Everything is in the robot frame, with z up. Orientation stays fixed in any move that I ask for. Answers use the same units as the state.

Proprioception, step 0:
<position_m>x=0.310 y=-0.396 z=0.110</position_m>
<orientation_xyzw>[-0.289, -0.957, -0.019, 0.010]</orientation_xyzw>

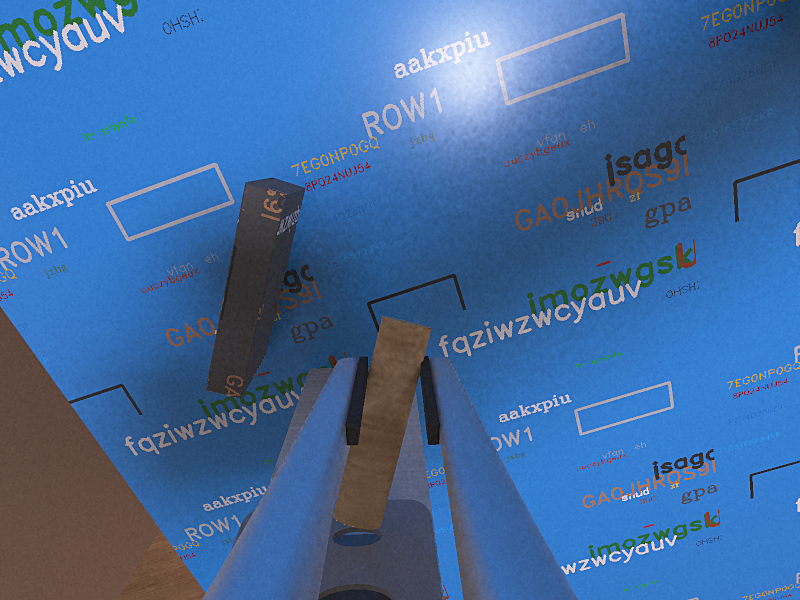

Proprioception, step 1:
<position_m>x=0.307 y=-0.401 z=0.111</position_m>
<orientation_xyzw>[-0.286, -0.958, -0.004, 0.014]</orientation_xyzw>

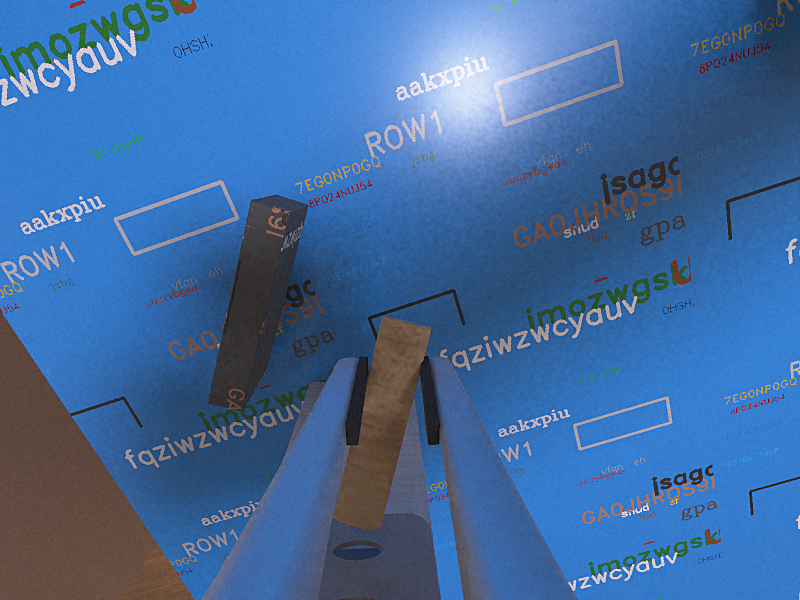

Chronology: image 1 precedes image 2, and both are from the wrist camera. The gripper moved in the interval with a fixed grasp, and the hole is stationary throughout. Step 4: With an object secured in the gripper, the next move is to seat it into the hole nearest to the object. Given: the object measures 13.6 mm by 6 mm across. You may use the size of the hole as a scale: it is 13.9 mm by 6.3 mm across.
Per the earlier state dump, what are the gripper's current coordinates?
x=0.307 y=-0.401 z=0.111
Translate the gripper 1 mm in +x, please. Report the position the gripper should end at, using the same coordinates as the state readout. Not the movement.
x=0.308 y=-0.401 z=0.111
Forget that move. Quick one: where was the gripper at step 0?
x=0.310 y=-0.396 z=0.110
